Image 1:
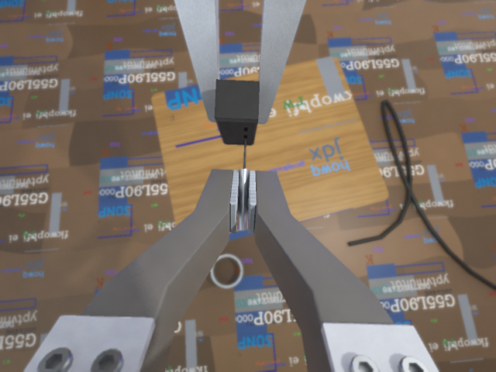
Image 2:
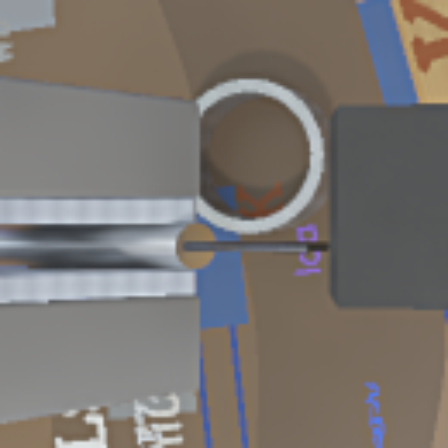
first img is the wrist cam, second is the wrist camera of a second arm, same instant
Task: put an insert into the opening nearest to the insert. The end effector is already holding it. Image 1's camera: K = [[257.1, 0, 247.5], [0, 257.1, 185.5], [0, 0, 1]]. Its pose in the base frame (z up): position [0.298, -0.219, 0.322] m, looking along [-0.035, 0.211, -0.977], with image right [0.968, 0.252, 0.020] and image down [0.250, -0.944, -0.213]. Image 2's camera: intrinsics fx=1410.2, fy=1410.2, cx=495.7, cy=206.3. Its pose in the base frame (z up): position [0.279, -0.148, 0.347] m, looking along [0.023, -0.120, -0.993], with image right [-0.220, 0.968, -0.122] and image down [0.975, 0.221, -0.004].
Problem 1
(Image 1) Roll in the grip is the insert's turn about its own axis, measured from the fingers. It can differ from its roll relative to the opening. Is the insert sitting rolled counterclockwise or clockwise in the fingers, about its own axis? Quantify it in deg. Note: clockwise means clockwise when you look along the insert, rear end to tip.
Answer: Unclear from this view: somewhere between 11.0° clockwise and 27.0° counterclockwise. A closer look or another angle would help.

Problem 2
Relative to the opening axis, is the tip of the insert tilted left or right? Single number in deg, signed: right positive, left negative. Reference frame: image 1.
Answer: 0.0

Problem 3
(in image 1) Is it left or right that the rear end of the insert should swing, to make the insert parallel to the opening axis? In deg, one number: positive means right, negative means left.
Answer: 0.0

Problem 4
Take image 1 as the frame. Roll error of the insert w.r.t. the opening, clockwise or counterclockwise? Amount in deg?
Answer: Unclear from this view: probably between 28.0° clockwise and 10.0° counterclockwise. I'd look again from closer, or from another side.
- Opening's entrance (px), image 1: (245, 129)
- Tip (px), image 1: (245, 141)
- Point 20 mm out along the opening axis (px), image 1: (244, 176)
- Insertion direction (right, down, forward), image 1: [0.04, -1.00, 0.06]
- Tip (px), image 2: (318, 247)
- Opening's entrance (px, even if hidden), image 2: (369, 247)
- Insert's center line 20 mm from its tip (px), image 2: (123, 245)
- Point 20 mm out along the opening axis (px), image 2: (169, 245)
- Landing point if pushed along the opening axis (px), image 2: (369, 247)
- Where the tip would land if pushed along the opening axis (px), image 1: (245, 129)
